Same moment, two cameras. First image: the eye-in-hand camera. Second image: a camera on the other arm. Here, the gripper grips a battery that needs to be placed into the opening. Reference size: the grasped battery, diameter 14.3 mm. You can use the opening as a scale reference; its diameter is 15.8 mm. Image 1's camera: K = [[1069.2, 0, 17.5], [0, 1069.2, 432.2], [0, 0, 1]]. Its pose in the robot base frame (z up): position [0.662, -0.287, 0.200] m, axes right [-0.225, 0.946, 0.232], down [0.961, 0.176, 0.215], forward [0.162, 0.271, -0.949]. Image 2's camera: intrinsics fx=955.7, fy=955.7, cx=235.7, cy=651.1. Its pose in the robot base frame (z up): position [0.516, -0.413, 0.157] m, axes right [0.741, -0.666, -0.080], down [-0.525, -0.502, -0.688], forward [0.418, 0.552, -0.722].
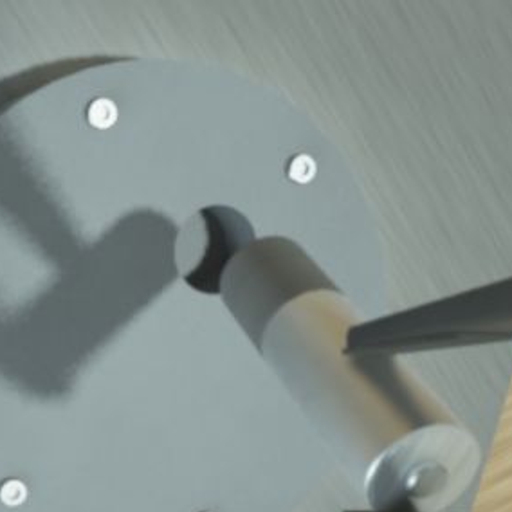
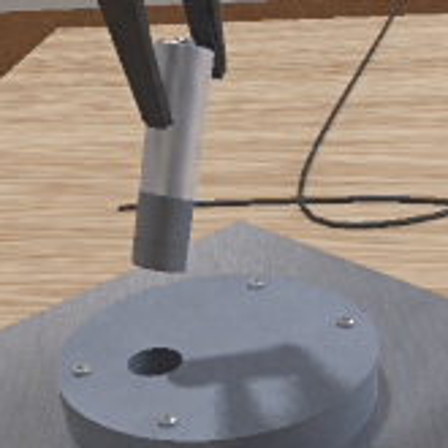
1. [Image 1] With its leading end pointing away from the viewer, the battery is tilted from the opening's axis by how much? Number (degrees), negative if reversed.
-2

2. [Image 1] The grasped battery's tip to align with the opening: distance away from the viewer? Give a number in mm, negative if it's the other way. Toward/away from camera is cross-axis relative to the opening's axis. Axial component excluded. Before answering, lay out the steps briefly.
Image 1: leading end at [263, 277], opening at [216, 250]
Image 2: leading end at [158, 268], opening at [154, 361]
Let g be the gap along the axis, d the offset away from image 1's camera, and s the offset downward in image 1
s ≈ 3.2 mm
In image 1 it looks 7.7 mm out along the axis: 0.41 g + 0.91 d - 0.02 s = 7.7
In image 2 it looks 23.0 mm out along the axis: 0.88 g + 0.38 d + 0.3 s = 23.0
Solving: g = 26.5 mm, d = -3.4 mm
Answer: 3.4

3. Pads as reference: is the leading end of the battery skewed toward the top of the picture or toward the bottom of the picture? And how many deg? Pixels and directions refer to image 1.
35° up

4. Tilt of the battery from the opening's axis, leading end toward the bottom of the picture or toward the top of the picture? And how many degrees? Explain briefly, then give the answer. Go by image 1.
Leading end at [263, 277]
50 mm back along its center line: [424, 476]
If it were straight, that would be at [468, 312]
The difference has a component of 172.9 px toward the bottom of the picture
At about 8.86 px/mm, that's 172.9 / 8.86 = 19.5 mm
Its rear end leans asin(19.5 / 50) = 23° that way, so its leading end points toward the top of the picture
Answer: 23° up
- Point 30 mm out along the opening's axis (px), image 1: [297, 260]
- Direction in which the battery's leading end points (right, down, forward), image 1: [-0.19, -0.58, 0.79]
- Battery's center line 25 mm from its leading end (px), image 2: [170, 162]
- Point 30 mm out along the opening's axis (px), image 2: [138, 256]
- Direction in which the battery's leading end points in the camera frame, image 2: [-0.16, 0.87, 0.46]
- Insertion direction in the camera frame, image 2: [0.08, 0.69, 0.72]
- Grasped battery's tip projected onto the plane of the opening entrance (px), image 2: [171, 360]
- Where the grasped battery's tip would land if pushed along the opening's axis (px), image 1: [195, 265]

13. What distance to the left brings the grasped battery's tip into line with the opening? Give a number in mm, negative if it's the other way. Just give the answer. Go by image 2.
4.6
